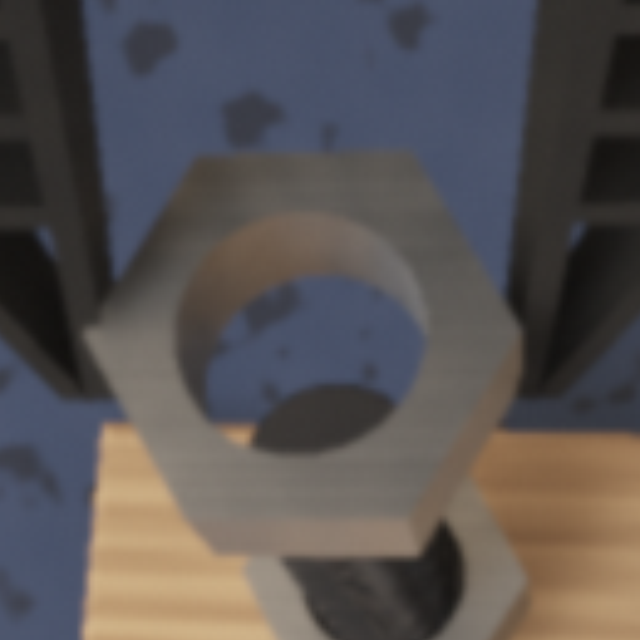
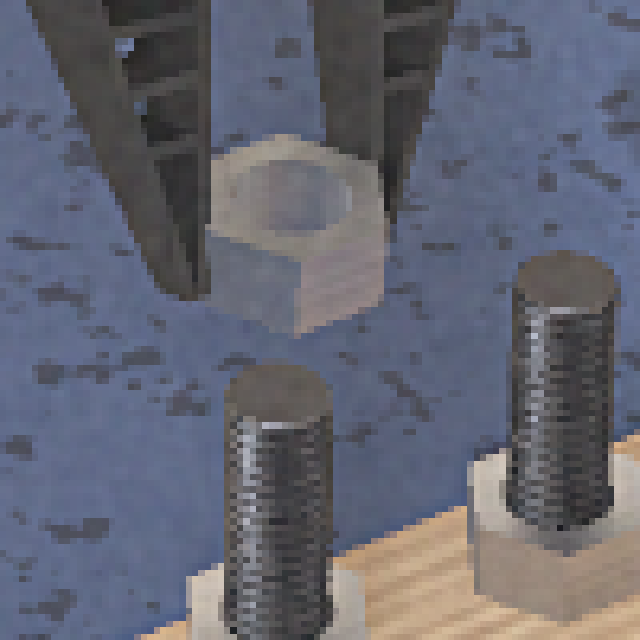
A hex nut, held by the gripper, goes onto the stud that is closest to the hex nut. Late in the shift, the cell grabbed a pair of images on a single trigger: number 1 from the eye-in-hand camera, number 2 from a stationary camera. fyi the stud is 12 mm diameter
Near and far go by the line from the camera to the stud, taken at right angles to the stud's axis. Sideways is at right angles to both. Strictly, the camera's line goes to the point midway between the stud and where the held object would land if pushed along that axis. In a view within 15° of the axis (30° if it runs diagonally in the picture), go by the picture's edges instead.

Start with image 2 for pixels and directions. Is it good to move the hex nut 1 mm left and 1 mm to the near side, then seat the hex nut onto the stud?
Not yet. Swing the hex nut's upper end 3° left, pivoting on its bottom. Then make that move, and slide it straight on.
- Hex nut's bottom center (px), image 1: (320, 385)
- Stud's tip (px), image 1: (331, 469)
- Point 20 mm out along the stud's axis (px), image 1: (282, 367)
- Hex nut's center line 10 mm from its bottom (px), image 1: (299, 333)
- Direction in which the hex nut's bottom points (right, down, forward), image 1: [0.12, 0.21, 0.97]
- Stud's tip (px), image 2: (278, 393)
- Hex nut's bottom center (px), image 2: (286, 272)
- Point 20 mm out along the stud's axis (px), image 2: (278, 243)
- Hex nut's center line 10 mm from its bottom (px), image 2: (291, 198)
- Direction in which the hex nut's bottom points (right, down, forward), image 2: [-0.02, 0.83, 0.55]
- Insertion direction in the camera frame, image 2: [0.03, 0.85, 0.53]
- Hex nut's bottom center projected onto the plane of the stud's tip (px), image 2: (285, 386)
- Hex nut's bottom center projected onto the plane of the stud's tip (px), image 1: (353, 460)
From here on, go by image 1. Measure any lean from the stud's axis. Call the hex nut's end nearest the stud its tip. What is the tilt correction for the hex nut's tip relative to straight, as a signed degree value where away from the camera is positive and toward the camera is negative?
-3°
